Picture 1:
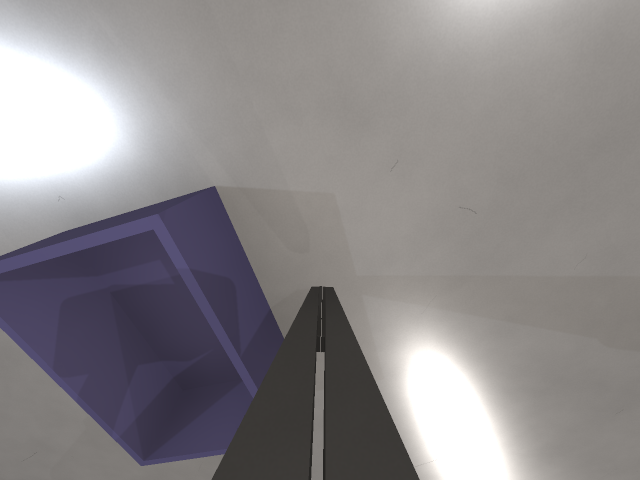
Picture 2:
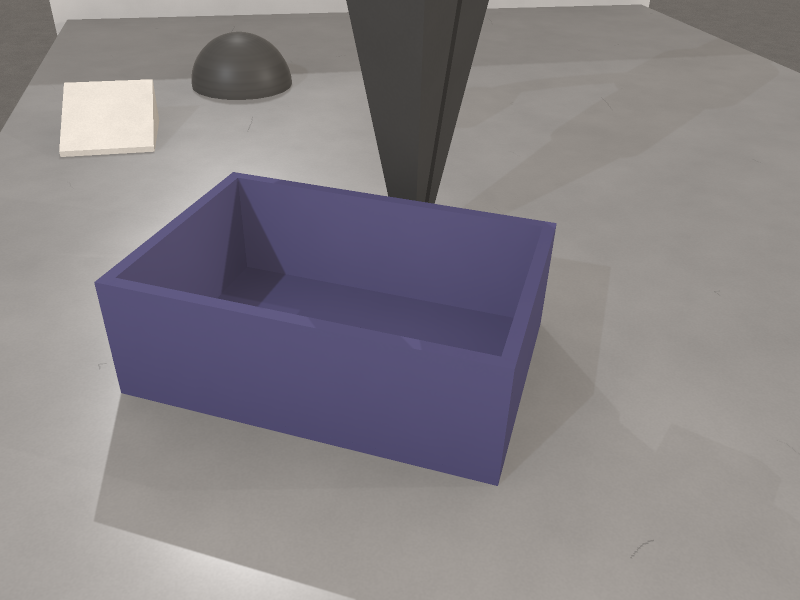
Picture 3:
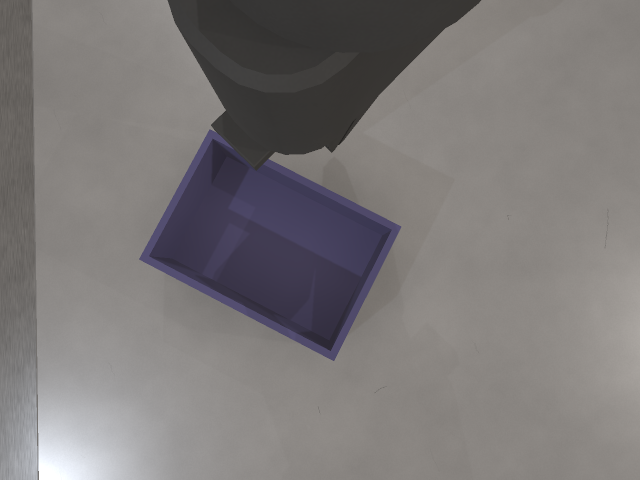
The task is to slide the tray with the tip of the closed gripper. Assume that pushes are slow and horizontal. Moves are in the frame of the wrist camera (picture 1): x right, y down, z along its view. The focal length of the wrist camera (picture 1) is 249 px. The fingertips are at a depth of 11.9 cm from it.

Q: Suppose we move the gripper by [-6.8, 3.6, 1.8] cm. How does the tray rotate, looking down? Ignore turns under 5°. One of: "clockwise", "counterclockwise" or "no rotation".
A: clockwise

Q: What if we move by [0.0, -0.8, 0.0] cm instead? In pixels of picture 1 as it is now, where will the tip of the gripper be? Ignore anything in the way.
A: [322, 276]

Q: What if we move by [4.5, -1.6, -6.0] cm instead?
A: [516, 277]

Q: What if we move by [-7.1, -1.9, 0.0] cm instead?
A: [174, 253]

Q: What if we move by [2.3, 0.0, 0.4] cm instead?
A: [368, 291]

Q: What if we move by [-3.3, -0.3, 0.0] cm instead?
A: [253, 285]
